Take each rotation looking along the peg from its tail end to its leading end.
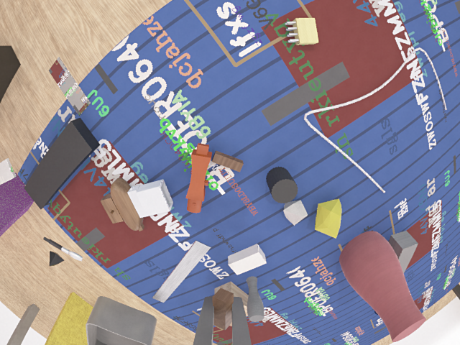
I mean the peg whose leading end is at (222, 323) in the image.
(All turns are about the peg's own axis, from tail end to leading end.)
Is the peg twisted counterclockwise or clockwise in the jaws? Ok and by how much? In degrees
Clockwise, 31°
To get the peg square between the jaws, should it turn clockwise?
No
